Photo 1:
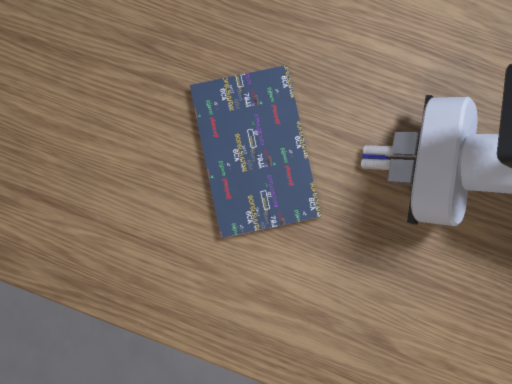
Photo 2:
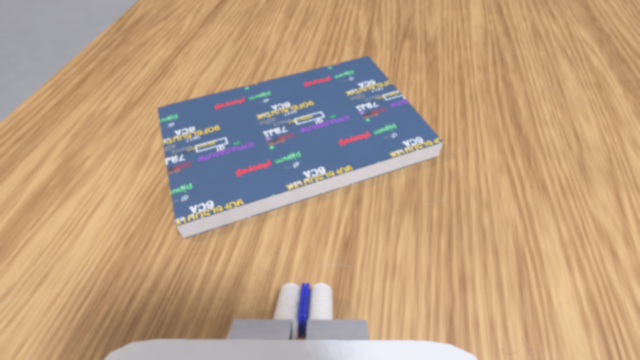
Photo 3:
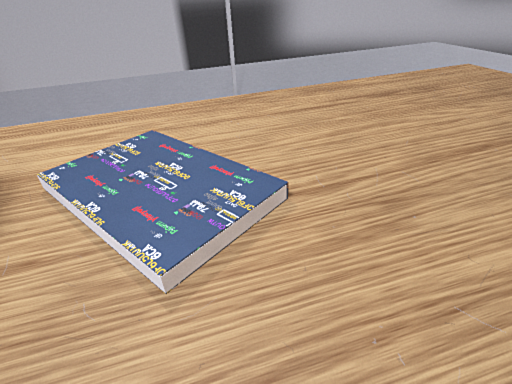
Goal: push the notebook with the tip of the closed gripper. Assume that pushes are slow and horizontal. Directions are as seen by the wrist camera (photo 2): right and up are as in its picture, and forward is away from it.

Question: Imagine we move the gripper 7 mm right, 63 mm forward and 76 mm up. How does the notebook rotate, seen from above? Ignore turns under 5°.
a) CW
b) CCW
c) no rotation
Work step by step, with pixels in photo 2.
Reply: The push goes from [306, 293] to [322, 130].
In photo 2, it goes mostly up.
The center of mass is at [292, 131].
The push's line passes right of the center of mass.
Pushing up, right of the center of mass, turns it counterclockwise.
Answer: b
